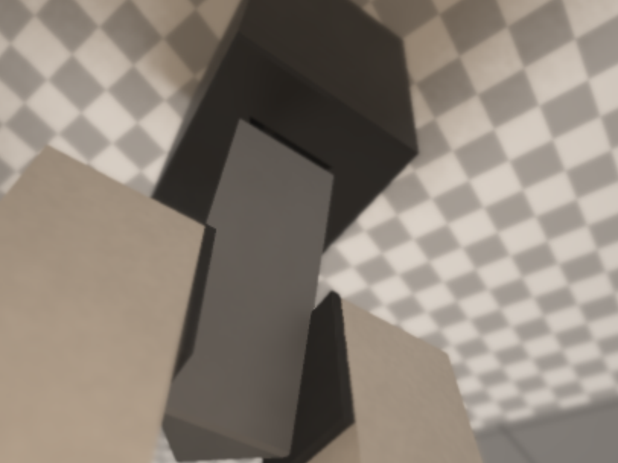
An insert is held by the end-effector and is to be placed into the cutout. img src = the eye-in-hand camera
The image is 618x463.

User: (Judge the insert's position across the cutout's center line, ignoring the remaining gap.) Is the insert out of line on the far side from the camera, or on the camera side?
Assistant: On the camera side, 5 mm.
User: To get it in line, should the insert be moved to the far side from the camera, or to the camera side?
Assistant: To the far side from the camera, 5 mm.
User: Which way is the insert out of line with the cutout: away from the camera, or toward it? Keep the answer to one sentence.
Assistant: It is out of line toward the camera.
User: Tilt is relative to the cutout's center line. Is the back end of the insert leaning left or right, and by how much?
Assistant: Left, 2°
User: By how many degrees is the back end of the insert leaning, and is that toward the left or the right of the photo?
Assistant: 2°, toward the left.
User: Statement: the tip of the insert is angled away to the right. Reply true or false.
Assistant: true
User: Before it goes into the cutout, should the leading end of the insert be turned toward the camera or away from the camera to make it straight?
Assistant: away
